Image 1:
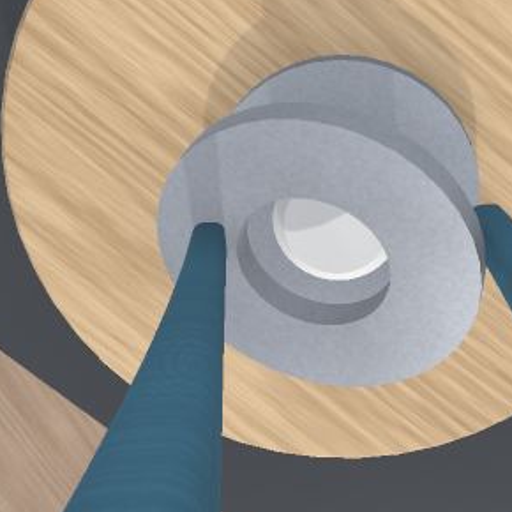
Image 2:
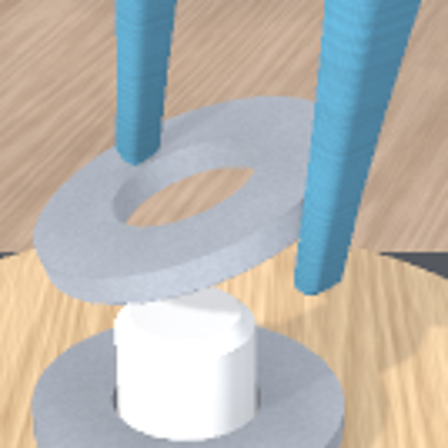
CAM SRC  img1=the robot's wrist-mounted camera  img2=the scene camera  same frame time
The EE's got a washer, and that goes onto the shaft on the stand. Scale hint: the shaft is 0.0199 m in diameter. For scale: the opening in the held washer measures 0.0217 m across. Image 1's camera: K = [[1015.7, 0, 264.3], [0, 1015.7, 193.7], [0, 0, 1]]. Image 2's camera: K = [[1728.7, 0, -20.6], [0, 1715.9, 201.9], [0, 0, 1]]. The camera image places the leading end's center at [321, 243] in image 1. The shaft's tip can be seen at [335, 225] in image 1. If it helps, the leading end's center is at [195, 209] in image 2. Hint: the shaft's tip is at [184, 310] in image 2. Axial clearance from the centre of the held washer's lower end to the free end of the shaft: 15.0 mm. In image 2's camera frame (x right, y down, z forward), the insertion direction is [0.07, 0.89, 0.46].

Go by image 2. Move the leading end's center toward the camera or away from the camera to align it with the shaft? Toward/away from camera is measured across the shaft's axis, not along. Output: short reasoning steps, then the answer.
Image 2: leading end at [195, 209], shaft at [184, 310]
Image 1: leading end at [321, 243], shaft at [335, 225]
Let g be the gap along the axis, d the offset away from image 2's camera, and s the offset to the right in image 2
s ≈ 1.8 mm
In image 2 it looks 14.2 mm out along the axis: 0.86 g + 0.52 d = 14.2
In image 1 it looks -1.6 mm across the axis (right is positive): -0.88 d + 0.47 s = -1.6
Solving: g = 14.8 mm, d = 2.8 mm
=> toward

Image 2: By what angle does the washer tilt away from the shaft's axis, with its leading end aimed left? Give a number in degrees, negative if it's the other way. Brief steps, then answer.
Leading end at [195, 209]
10 mm back along its center line: [169, 149]
If it were straight, that would be at [194, 145]
The difference has a component of 24.9 px left
At about 7.34 px/mm, that's 24.9 / 7.34 = 3.4 mm
Its tail end leans asin(3.4 / 10) = 20° that way, so its leading end points right
=> -20

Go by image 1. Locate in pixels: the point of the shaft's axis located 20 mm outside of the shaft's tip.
[326, 278]

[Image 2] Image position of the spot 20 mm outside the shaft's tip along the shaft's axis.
[181, 186]

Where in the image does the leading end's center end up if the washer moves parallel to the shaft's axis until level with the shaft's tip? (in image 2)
[196, 301]

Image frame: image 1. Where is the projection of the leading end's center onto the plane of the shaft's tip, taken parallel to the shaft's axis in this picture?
[328, 207]
